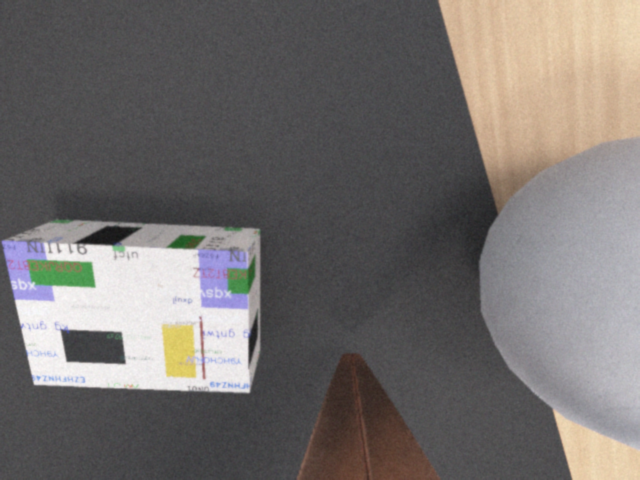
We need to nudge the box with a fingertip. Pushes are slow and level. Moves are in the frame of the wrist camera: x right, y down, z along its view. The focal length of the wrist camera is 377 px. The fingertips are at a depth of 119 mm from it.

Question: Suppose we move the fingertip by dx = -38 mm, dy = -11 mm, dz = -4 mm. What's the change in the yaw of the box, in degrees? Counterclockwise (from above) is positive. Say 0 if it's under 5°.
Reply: 0
